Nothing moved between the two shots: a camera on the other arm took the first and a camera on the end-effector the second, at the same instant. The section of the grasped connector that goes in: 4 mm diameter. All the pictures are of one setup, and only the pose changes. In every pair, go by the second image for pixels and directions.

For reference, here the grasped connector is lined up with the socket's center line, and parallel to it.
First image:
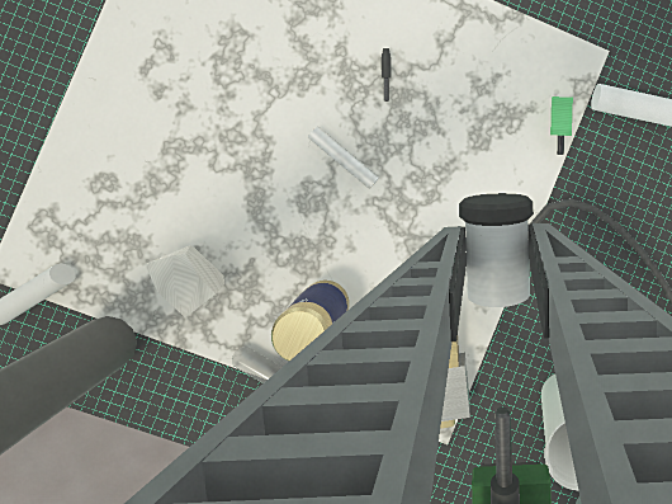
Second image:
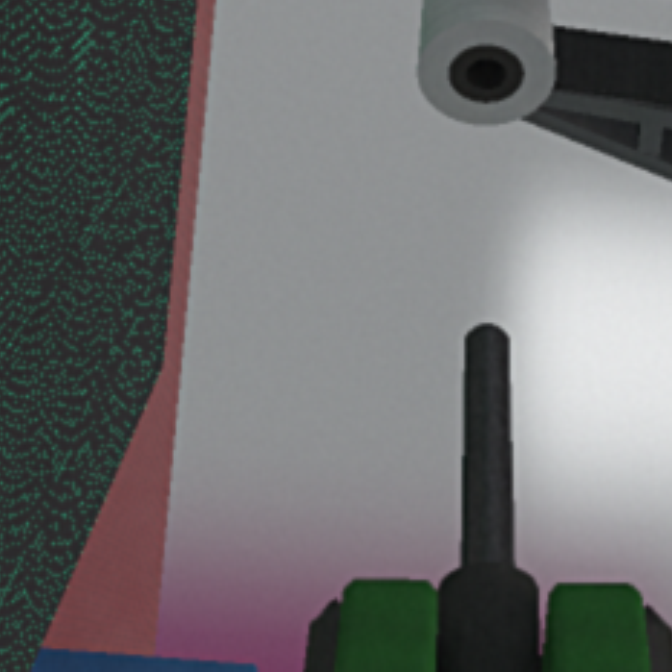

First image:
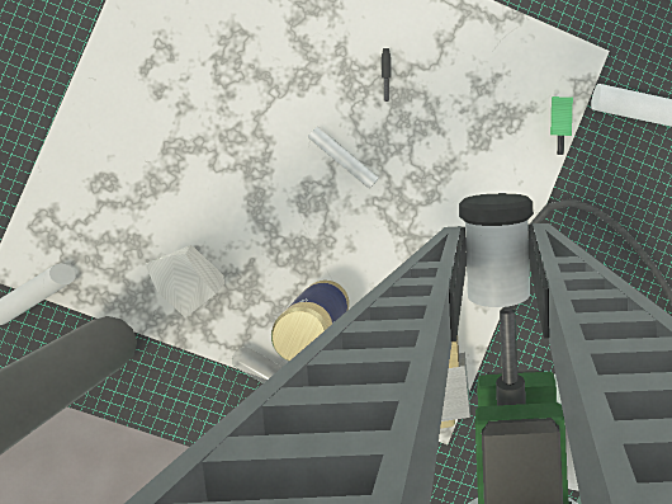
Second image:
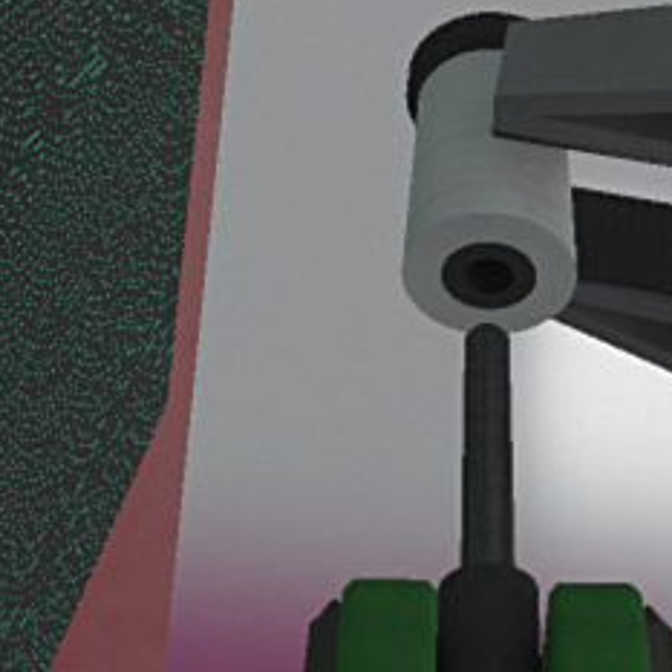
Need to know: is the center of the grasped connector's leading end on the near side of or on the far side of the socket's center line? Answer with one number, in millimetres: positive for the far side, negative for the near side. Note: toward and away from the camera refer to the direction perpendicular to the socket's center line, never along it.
2
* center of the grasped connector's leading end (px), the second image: [487, 333]
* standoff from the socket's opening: 4 mm
